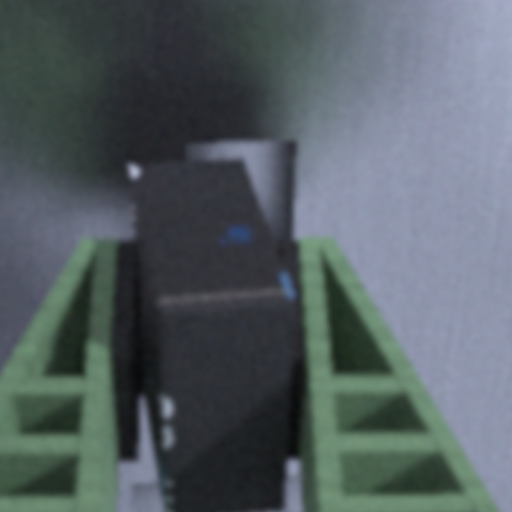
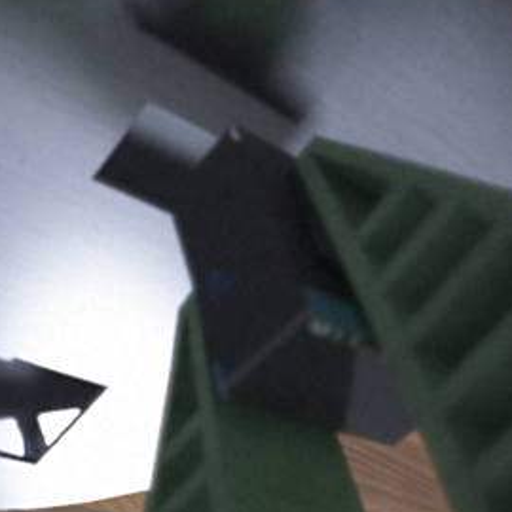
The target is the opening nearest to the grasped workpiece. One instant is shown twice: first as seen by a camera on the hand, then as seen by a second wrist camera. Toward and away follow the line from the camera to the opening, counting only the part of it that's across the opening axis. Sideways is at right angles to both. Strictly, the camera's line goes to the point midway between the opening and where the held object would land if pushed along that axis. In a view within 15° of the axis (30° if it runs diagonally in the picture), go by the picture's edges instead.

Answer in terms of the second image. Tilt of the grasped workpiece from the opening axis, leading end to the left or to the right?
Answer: right
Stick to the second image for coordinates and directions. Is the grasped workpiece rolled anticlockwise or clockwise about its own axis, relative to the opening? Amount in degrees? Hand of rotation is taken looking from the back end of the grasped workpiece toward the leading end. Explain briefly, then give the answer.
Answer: Across its leading end, its midline runs from x=247, y=233 to x=313, y=165
Matched to the opening, that would run from x=247, y=233 to x=313, y=165
So it's rolled about 0°
=> 0 deg
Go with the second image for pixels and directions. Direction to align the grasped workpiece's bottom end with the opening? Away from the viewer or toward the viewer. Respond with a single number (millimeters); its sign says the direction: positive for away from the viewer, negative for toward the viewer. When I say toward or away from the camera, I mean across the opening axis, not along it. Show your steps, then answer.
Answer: The second image: leading end at x=279, y=200, opening at x=201, y=181
The first image: leading end at x=187, y=261, opening at x=240, y=239
Let g be the gap along the axis, d the offset away from the second image's camera, and s the offset to the right in the second image
s ≈ 8.0 mm
In the second image it looks 5.8 mm out along the axis: 0.64 g + 0.77 d - 0.04 s = 5.8
In the first image it looks 1.3 mm out along the axis: 0.53 g - 0.64 d - 0.55 s = 1.3
Solving: g = 10.2 mm, d = -0.5 mm
=> 0.5
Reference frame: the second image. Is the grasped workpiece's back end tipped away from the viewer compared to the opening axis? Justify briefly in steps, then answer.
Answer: If it were straight, the grasped workpiece would be seen about 43° from end-on
It's seen about 46° from end-on
Its back end leans 46 - 43 = 3° away from the viewer, so its leading end points toward the viewer
=> yes
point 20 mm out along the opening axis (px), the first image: x=258, y=333
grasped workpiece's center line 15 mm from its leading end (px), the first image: x=206, y=335
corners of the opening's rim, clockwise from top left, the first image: x=186, y=144, x=297, y=140, x=290, y=327, x=187, y=332
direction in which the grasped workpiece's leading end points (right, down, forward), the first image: [-0.15, -0.55, 0.82]
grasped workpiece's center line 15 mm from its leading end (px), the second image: x=317, y=290
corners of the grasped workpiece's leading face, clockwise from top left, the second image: x=232, y=120, x=380, y=204, x=316, y=265, x=165, y=196
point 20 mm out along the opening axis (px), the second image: x=243, y=284
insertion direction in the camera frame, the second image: [-0.17, -0.65, 0.74]
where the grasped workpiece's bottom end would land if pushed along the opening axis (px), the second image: x=254, y=152
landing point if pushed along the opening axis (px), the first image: x=181, y=216
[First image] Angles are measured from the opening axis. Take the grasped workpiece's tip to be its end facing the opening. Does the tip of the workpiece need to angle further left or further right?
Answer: Further right
